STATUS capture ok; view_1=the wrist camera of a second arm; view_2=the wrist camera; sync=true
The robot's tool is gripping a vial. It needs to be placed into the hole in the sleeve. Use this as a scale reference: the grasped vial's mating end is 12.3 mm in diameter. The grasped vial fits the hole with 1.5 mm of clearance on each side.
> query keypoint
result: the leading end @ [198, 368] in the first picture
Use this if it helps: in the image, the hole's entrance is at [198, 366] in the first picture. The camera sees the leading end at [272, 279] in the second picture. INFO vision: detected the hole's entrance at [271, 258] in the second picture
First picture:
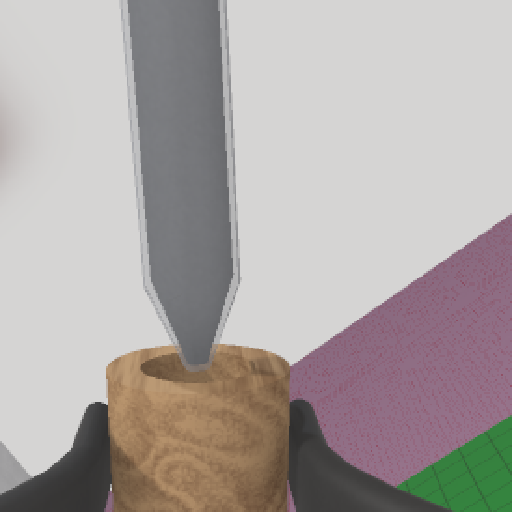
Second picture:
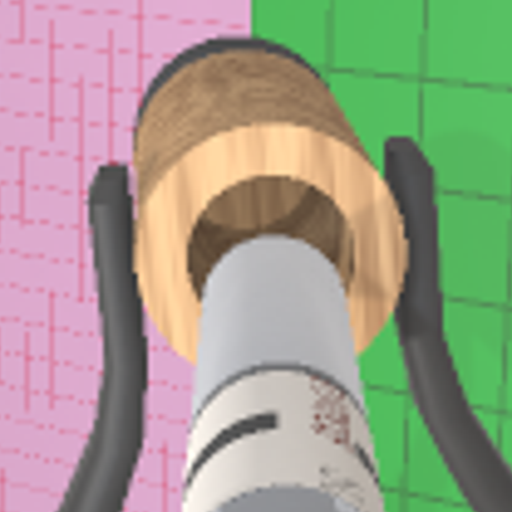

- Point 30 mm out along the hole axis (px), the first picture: [194, 128]
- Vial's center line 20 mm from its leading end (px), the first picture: [187, 212]
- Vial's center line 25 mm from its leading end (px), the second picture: [275, 345]
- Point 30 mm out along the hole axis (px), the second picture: [294, 341]
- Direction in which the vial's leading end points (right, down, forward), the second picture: [0.00, -0.31, 0.95]
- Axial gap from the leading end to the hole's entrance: 0.2 mm
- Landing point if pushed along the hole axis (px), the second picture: [272, 278]
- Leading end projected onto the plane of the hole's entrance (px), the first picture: [198, 370]

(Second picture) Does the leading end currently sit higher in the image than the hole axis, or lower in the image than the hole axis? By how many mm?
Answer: Lower, 1.9 mm

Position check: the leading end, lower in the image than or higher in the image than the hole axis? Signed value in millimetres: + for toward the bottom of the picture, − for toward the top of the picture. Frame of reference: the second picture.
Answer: 1.9

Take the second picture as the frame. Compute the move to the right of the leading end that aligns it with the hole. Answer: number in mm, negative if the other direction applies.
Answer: -0.1

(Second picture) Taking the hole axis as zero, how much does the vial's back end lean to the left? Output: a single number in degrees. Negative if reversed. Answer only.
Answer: 3.0

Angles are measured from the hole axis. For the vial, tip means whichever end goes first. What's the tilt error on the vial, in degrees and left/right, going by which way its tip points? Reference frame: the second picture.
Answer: 3.0° right

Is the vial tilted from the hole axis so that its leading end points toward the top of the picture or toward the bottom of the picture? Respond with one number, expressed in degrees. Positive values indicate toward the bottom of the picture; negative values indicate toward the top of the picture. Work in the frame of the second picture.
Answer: 0.8

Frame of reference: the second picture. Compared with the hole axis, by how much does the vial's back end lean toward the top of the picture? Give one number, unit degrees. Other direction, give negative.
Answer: 0.8

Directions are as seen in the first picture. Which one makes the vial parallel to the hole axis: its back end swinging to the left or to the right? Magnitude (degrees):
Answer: Right, 2.9°

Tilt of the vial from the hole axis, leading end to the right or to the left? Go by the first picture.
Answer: Right

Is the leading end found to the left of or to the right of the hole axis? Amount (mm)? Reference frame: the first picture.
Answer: 0.0 mm
